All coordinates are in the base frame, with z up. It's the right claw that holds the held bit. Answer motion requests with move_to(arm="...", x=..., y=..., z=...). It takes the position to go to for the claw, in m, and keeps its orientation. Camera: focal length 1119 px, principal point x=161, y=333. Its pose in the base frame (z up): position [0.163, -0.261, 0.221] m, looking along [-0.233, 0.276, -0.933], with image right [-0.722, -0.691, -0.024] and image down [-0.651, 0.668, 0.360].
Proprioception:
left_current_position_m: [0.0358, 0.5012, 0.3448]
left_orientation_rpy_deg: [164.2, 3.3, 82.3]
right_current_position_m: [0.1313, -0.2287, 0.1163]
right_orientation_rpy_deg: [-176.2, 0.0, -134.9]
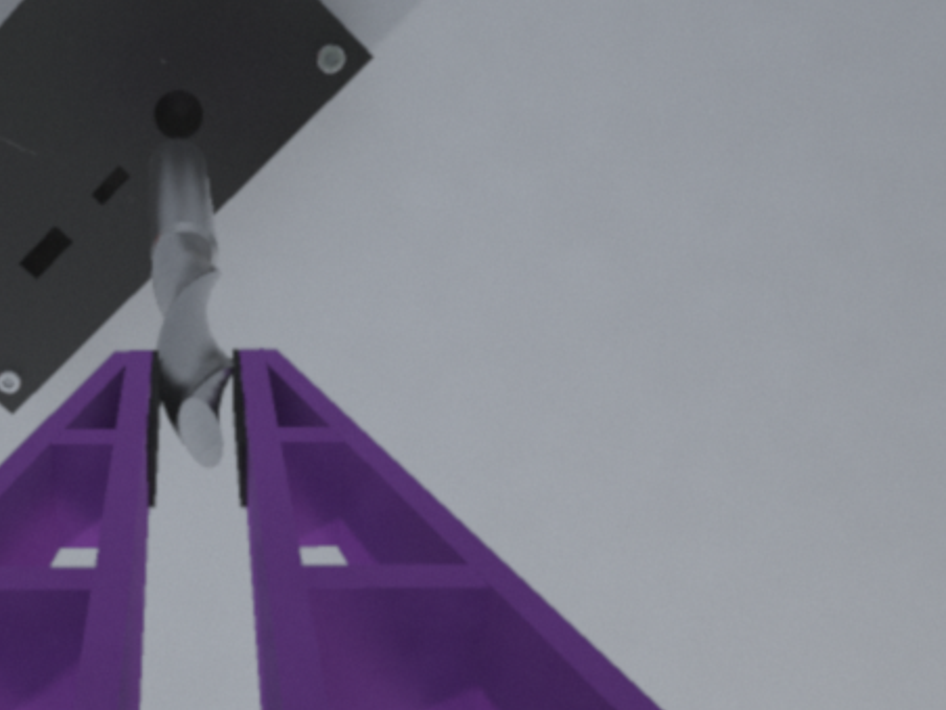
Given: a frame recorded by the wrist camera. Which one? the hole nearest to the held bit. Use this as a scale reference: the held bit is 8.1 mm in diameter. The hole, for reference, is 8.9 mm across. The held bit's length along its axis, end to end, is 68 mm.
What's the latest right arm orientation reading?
[-176.2, 0.0, -134.9]
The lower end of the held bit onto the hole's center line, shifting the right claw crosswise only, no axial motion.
move_to(arm="right", x=0.1312, y=-0.2284, z=0.1163)
